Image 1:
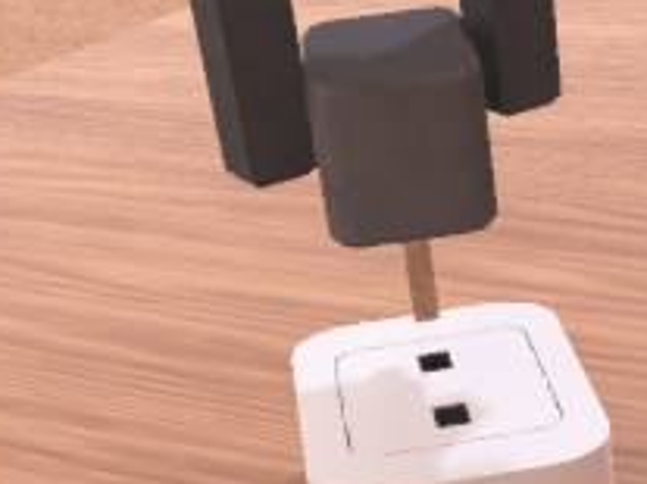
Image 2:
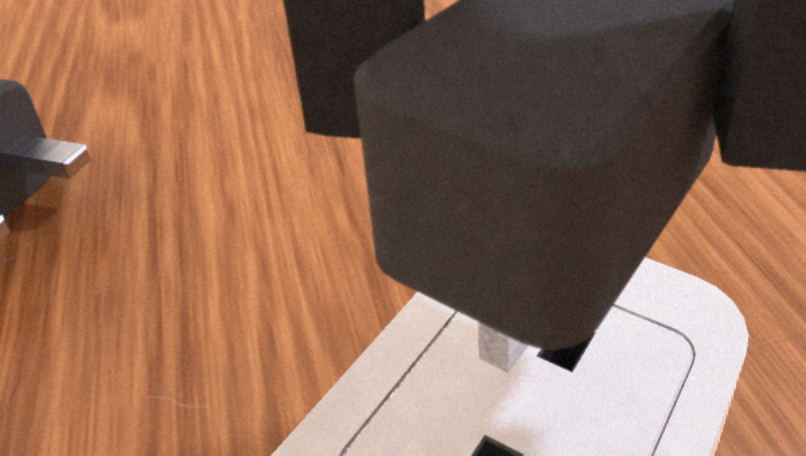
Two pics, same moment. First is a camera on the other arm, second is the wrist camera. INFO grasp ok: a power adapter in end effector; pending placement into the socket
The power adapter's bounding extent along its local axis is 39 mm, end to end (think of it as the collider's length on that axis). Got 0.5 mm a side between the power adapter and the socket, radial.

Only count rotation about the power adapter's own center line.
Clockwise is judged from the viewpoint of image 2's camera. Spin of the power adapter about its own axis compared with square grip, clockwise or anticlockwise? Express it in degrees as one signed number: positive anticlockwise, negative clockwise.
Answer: -26

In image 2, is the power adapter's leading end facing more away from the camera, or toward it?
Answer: away

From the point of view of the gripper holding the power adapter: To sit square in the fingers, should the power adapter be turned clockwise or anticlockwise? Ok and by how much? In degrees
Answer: anticlockwise, 26 deg
